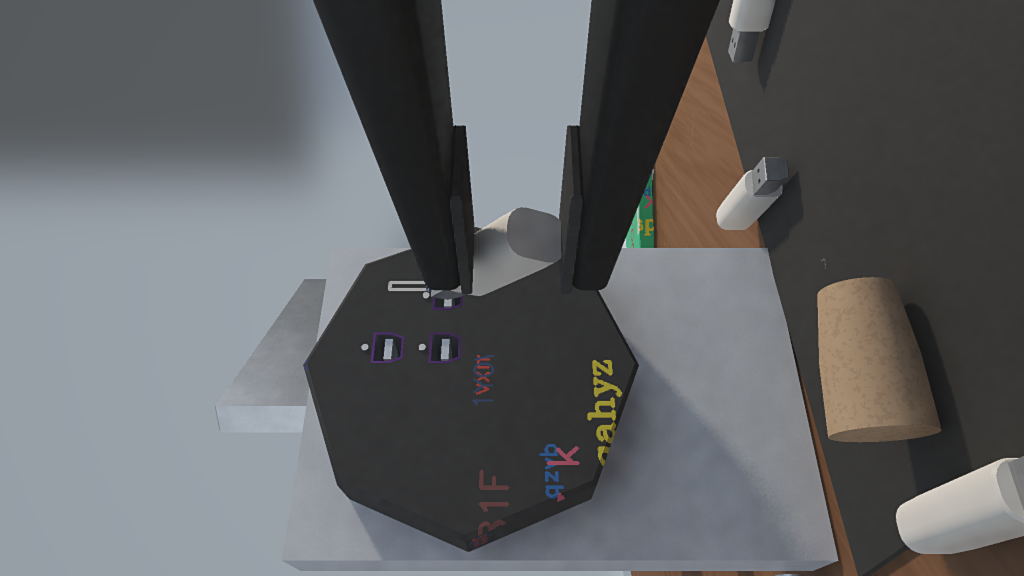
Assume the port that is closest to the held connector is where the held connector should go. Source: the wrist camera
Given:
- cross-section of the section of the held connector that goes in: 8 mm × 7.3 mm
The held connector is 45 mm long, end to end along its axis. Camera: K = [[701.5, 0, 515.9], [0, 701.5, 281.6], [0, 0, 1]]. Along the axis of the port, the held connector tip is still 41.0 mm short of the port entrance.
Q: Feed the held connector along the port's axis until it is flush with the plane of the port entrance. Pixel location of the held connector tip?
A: [458, 354]
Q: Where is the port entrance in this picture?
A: [445, 347]
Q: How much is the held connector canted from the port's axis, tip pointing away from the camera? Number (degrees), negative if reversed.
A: 22.5
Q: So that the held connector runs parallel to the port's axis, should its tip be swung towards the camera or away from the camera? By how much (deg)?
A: 22.5° towards
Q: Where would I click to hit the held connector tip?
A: [446, 283]
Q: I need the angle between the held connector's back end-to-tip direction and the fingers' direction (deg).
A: 32.4
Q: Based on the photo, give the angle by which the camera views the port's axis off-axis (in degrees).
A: 25.6
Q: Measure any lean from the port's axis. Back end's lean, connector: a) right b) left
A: a
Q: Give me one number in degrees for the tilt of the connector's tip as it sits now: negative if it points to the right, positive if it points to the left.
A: +23.7°
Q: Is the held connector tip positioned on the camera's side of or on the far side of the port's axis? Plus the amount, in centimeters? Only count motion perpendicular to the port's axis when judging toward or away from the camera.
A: 0.29 cm to the camera's side
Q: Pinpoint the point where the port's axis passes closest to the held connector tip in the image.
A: [430, 276]
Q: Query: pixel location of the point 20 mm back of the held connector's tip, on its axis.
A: [481, 264]
